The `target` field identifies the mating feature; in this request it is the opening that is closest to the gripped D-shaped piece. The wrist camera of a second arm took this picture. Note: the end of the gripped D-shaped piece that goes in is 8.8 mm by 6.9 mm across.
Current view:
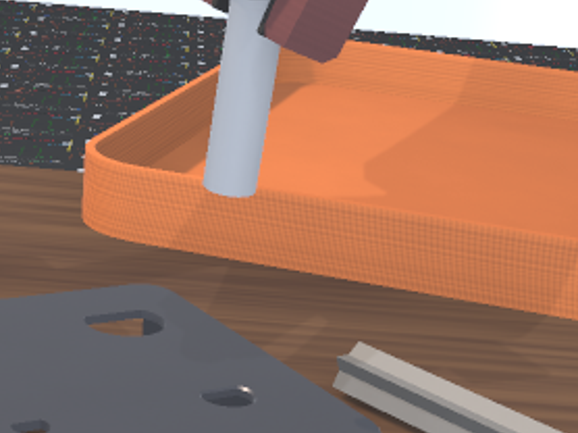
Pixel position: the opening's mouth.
(228, 395)
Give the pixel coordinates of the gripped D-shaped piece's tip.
(229, 187)
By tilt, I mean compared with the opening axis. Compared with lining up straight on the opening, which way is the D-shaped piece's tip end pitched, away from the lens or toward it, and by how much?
Away from the lens, 5°
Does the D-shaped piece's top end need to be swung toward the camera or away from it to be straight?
The top end needs to be swung away from the camera.
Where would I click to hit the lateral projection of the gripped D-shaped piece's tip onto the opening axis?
(249, 187)
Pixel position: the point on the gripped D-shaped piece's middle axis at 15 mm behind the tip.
(243, 96)
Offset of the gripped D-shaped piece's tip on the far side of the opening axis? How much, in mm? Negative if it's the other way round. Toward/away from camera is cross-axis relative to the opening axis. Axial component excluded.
-1
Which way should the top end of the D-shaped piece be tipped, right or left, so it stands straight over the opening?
It should be tipped left.
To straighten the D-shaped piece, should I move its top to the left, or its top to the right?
Top to the left
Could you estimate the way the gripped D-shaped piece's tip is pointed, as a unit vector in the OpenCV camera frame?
[-0.14, 0.84, 0.53]
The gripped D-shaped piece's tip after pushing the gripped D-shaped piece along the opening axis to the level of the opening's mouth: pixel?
(209, 394)
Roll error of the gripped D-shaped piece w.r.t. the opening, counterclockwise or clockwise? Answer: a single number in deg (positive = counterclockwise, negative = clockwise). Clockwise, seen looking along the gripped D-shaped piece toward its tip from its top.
-1
